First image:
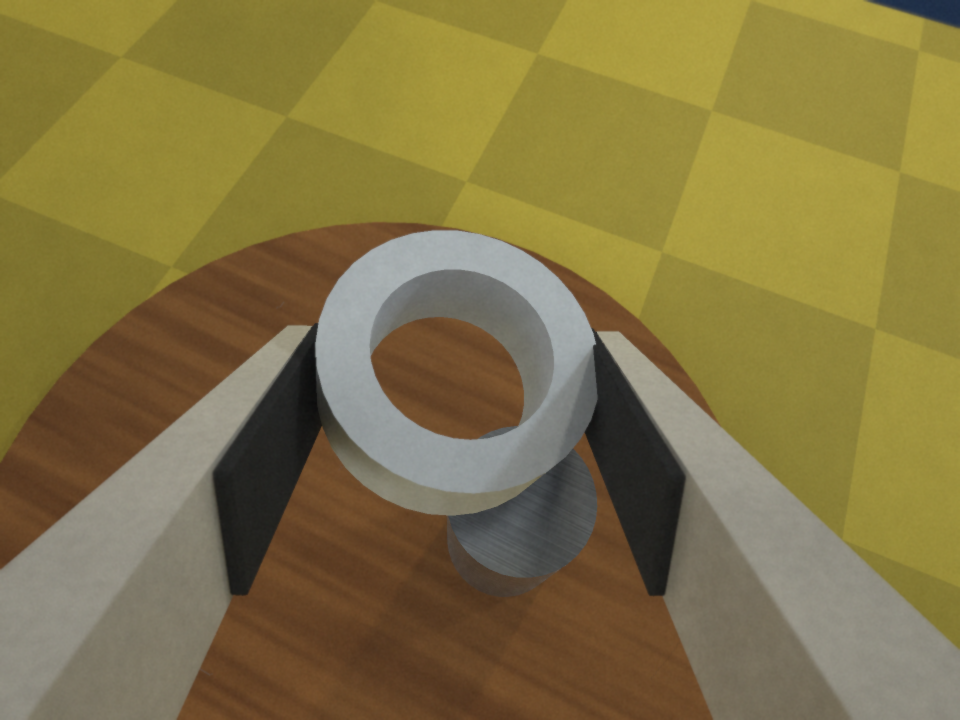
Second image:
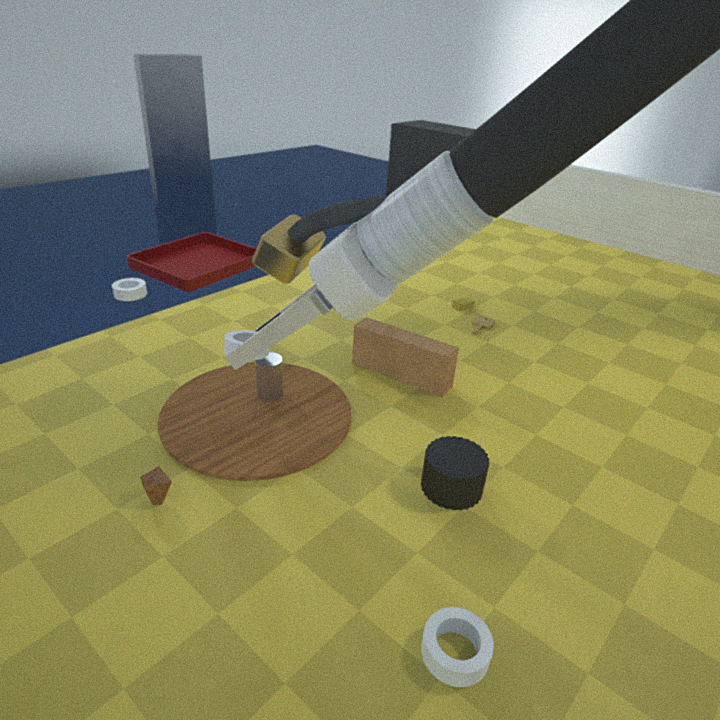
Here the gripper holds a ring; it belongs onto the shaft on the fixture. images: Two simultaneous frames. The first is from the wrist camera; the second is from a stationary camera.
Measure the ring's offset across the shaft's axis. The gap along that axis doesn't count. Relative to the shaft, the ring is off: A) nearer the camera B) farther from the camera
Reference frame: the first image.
B
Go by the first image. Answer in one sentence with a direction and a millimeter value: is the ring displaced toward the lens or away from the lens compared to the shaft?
It is displaced 11.1 mm away from the lens.
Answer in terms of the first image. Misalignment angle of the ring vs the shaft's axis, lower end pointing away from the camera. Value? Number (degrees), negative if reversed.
-2
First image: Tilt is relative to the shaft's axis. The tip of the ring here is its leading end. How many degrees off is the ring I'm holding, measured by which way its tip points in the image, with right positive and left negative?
-10°
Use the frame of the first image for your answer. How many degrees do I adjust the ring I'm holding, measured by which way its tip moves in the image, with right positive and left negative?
10°
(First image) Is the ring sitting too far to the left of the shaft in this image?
Yes
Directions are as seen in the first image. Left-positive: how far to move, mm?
-13.3 mm
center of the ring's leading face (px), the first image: (445, 388)
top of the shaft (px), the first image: (522, 498)
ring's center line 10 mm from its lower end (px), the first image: (460, 359)
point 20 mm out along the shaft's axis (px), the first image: (540, 460)
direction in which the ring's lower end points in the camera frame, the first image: [-0.23, 0.42, 0.88]
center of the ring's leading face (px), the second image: (246, 352)
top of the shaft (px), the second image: (268, 359)
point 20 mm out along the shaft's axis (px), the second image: (267, 337)
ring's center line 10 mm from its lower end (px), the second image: (247, 340)
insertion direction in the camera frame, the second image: [-0.05, 0.85, 0.52]
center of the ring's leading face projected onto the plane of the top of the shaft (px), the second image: (247, 362)
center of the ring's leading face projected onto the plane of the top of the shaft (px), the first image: (446, 412)
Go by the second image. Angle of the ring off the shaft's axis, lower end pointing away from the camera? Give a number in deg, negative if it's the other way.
-9
